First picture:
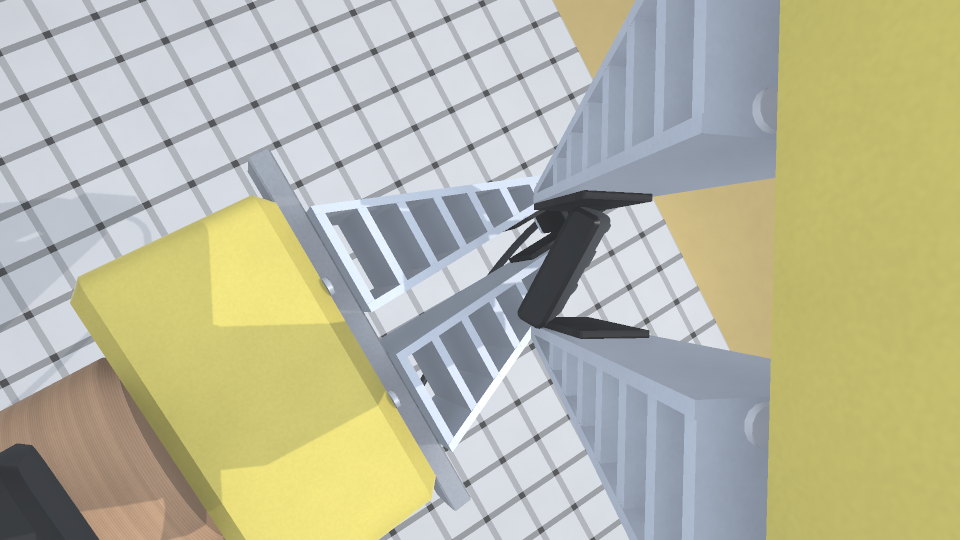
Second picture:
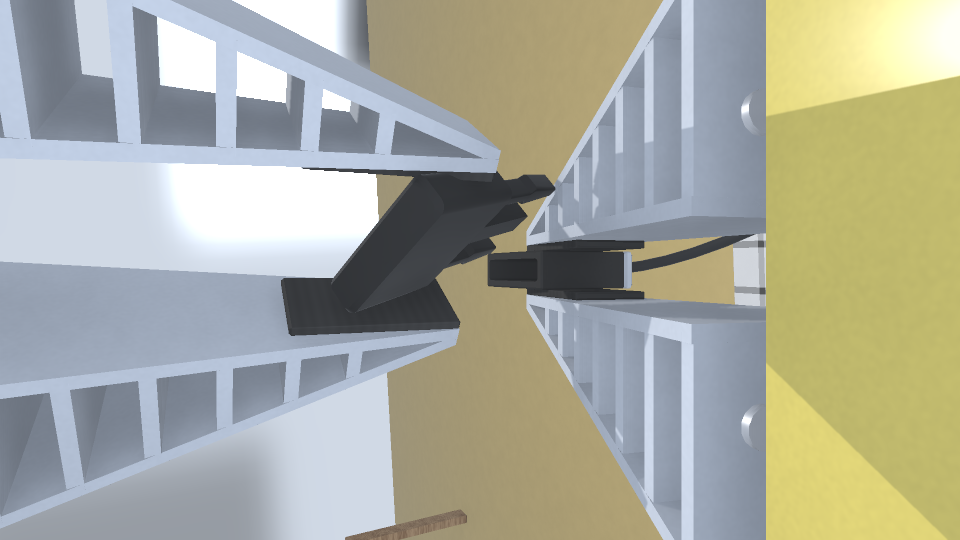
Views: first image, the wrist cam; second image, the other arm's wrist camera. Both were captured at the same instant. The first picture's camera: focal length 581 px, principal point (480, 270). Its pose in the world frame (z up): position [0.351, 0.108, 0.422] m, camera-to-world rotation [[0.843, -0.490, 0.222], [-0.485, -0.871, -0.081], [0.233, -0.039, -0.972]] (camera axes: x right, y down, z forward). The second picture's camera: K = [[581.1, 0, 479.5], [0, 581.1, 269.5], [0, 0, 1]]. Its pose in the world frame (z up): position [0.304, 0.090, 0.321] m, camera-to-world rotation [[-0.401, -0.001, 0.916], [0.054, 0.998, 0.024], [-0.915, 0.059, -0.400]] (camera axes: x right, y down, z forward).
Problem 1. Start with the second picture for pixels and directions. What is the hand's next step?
Swing the held clip's rear end 10 deg up in the image and 33 deg away from the camera, pivoting on its leading end. Twist it 33 deg clockwise, as seen from its rear end. Move the held clip 12.8 mm down in the image and 16.7 mm away from the camera. Then guide it straight in.
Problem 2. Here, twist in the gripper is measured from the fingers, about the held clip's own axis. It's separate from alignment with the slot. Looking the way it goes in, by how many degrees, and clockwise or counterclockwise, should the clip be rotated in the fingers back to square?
It should be rotated 28° counterclockwise back to square.
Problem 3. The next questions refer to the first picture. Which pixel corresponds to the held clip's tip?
(586, 255)
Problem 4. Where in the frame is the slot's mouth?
(603, 195)
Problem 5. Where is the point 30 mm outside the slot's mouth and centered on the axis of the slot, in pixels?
(656, 182)
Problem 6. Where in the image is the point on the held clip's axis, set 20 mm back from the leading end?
(574, 260)
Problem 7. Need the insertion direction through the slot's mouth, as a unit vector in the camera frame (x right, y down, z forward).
[-0.25, -0.02, 0.97]
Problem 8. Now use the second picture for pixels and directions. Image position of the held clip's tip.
(515, 215)
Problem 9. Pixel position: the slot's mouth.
(511, 270)
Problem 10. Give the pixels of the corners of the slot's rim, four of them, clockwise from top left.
(489, 259), (537, 258), (537, 281), (489, 280)
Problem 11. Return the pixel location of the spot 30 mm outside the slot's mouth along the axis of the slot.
(395, 270)
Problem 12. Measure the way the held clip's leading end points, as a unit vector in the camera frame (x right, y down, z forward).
[0.54, -0.20, 0.82]
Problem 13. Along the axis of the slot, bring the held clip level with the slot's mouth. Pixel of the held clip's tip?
(546, 216)
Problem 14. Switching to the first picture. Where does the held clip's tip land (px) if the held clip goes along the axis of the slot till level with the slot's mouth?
(575, 255)
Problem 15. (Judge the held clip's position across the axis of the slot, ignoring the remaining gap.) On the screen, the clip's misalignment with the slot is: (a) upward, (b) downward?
(b) downward
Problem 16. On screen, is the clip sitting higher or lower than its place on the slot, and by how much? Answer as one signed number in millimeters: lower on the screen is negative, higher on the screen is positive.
-17.4 mm
